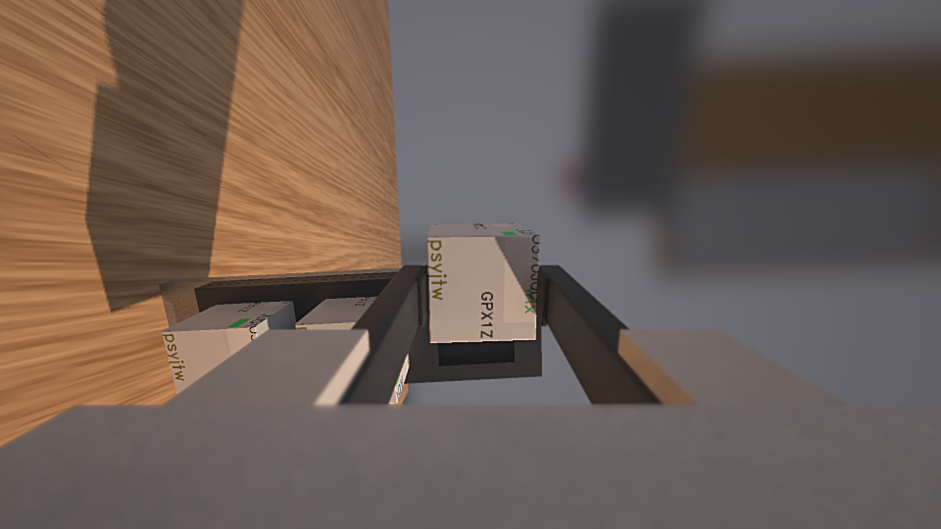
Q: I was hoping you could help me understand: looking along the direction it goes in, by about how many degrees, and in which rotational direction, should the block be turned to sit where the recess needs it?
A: 3° counterclockwise

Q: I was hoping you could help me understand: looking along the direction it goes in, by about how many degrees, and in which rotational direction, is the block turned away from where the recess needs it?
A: 3° clockwise

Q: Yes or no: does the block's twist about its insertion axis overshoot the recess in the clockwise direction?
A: Yes

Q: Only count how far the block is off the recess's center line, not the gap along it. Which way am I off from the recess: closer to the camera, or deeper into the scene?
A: Closer to the camera.

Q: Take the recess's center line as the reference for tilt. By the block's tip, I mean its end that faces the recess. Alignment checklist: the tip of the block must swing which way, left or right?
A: right

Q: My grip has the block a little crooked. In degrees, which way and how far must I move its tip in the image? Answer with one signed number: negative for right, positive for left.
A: -3°

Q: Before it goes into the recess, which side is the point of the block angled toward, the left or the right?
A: It's angled toward the left.
